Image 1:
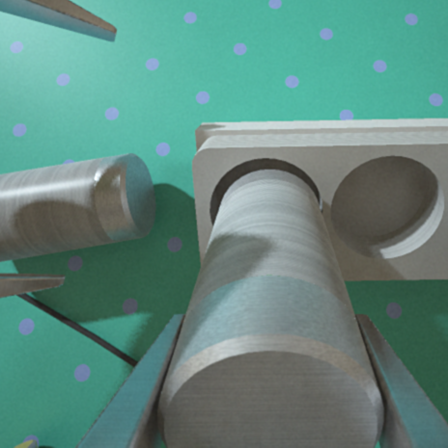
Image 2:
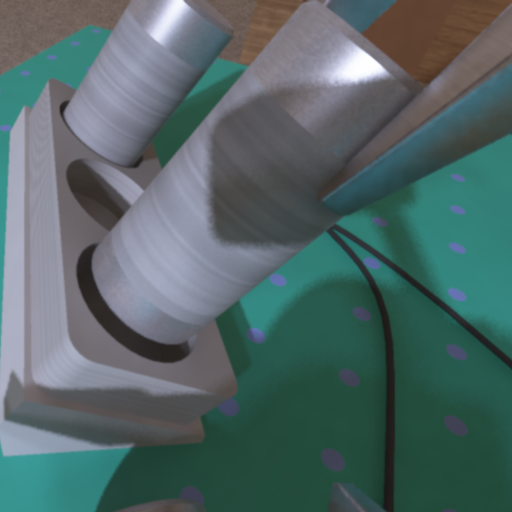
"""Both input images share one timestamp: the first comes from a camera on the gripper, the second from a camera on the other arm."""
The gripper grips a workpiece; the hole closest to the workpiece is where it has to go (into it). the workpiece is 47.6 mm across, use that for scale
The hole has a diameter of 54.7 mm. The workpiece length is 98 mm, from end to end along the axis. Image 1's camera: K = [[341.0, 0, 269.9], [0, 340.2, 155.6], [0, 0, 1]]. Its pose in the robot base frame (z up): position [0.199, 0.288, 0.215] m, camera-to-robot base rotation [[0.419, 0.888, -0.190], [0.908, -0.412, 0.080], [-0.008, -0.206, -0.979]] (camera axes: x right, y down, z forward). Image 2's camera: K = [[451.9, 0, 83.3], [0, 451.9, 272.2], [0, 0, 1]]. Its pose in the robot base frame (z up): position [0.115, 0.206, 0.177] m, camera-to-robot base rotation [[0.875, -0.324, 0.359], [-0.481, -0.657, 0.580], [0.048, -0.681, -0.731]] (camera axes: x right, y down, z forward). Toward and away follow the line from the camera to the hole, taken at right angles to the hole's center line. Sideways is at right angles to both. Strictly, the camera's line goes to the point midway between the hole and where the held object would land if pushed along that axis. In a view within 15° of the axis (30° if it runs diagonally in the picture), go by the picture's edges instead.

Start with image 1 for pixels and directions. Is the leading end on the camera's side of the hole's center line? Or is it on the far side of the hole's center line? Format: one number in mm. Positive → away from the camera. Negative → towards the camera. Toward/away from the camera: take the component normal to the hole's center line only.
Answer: +0.7
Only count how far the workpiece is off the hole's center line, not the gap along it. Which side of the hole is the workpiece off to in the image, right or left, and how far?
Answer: Right, 1.8 mm
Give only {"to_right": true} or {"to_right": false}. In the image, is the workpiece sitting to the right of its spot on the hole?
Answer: {"to_right": true}
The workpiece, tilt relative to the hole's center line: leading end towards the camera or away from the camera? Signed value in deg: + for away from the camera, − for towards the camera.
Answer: 0
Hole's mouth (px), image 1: (266, 211)
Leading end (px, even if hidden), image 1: (269, 214)
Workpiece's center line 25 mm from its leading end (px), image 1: (269, 242)
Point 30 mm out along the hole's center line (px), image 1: (265, 245)
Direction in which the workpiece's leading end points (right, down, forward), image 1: [0.00, -0.30, 0.96]
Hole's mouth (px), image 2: (139, 297)
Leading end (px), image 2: (142, 291)
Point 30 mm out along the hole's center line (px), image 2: (192, 245)
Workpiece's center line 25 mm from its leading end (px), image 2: (186, 248)
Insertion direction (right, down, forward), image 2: [-0.52, 0.61, 0.59]
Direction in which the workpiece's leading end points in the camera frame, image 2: [-0.53, 0.61, 0.59]
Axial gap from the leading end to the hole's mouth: 1.7 mm
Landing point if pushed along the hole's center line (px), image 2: (139, 294)
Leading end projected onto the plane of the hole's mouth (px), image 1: (269, 213)
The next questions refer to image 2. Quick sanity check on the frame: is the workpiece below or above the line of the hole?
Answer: Above
